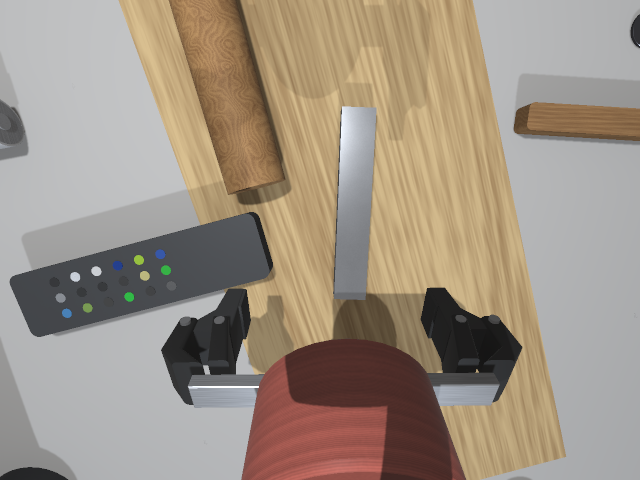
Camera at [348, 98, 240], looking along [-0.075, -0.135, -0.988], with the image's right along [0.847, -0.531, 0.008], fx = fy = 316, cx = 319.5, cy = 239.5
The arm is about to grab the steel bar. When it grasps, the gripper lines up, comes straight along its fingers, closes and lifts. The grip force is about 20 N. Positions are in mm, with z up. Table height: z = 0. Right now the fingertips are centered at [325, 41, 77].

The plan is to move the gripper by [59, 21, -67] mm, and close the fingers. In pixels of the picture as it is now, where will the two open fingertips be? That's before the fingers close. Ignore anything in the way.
[320, 206] and [450, 205]

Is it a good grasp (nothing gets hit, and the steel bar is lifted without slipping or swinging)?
Yes.

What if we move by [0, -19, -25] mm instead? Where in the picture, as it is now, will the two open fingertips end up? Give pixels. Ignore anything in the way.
[275, 314] and [425, 314]

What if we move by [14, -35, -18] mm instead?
[307, 329] and [462, 328]

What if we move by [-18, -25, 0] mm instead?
[247, 357] and [416, 356]

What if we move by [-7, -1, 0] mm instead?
[239, 312] and [413, 311]
